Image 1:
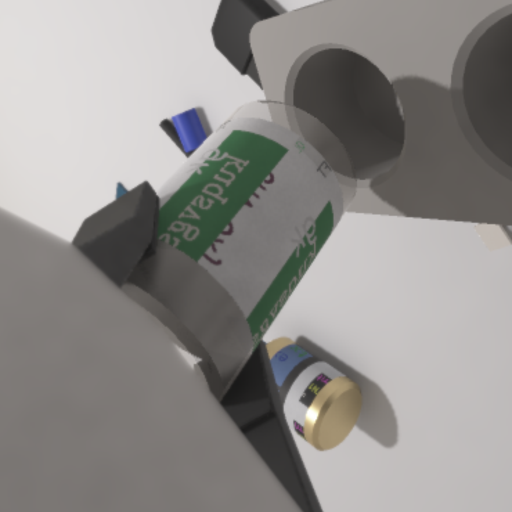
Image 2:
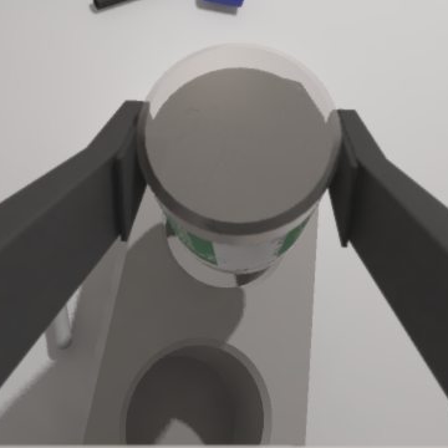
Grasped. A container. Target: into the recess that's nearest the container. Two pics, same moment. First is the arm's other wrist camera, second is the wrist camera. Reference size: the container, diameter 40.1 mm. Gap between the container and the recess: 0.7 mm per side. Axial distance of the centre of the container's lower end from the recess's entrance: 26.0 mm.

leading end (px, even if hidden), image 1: (290, 158)
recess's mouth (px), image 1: (340, 117)
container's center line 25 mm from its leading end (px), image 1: (243, 216)
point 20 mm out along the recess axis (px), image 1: (294, 139)
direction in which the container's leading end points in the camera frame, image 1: [0.58, -0.57, 0.59]
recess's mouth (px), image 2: (226, 225)
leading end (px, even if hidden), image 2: (239, 207)
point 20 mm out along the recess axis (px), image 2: (244, 206)
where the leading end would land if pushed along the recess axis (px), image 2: (216, 232)
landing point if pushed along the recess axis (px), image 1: (351, 127)
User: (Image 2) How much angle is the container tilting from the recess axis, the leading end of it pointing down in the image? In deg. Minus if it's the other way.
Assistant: -8
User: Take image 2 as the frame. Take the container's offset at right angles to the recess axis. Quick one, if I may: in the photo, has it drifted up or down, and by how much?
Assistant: Down, 3 mm
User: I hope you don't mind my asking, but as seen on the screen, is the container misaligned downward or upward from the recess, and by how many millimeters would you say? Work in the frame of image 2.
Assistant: Downward, 3 mm
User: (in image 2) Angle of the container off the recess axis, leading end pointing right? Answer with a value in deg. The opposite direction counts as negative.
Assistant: 17
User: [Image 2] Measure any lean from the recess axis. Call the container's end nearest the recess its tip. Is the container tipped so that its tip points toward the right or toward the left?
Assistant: Its tip points toward the right.
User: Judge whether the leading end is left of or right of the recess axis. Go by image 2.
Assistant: left
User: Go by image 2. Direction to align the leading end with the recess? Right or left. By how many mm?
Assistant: 4 mm right
